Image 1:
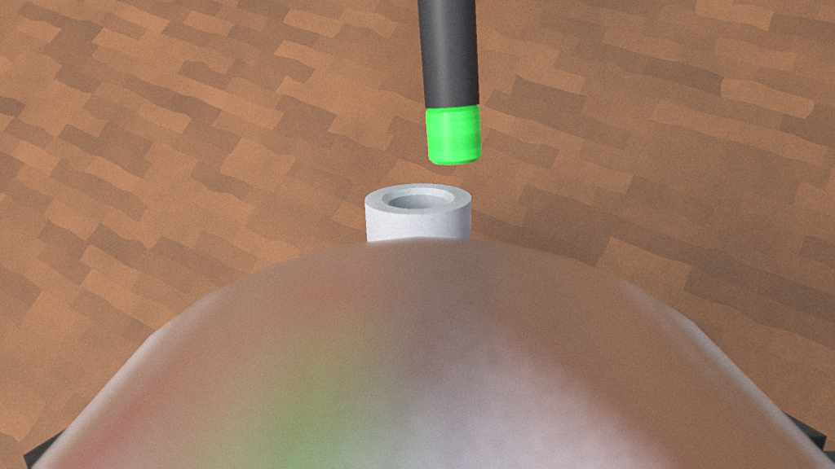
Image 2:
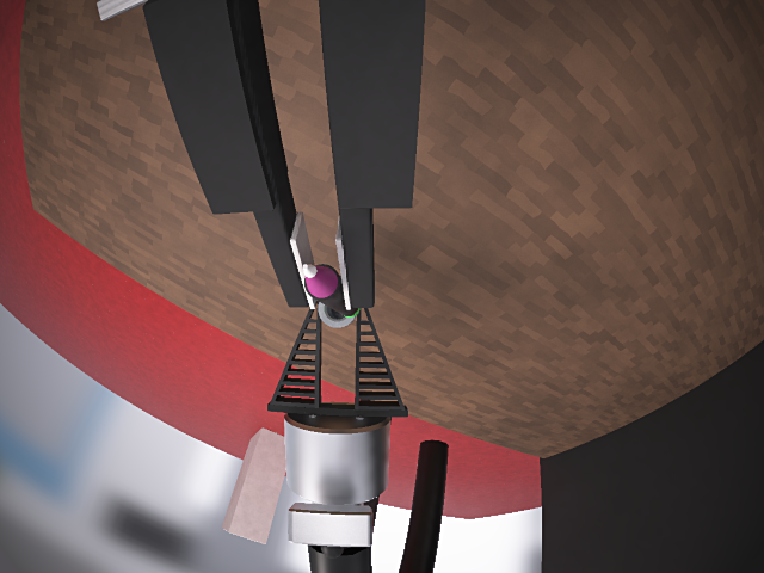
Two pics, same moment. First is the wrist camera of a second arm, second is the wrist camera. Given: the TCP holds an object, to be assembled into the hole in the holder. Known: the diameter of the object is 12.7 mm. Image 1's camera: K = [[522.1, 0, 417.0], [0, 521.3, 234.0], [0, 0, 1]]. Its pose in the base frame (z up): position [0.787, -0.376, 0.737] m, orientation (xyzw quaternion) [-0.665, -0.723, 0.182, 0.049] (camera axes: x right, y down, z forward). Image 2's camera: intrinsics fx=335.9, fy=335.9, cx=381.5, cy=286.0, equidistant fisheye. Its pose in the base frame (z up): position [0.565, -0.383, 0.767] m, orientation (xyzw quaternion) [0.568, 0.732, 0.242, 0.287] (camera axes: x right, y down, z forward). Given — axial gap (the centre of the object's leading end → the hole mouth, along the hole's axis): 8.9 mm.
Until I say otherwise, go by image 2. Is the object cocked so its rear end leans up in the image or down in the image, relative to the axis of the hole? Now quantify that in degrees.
3° up
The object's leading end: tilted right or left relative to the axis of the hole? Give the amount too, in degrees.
3° right
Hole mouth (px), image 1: [418, 197]
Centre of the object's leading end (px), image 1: [455, 160]
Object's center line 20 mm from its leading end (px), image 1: [450, 74]
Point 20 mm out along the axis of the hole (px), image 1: [415, 115]
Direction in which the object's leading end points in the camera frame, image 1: [0.08, 0.95, 0.31]
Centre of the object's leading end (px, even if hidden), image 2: [350, 307]
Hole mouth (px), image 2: [337, 308]
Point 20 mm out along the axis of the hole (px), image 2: [334, 307]
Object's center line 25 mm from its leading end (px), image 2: [346, 304]
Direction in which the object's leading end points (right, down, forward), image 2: [0.00, 0.15, 0.99]
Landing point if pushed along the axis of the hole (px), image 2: [350, 308]
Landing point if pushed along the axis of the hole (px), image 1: [455, 196]
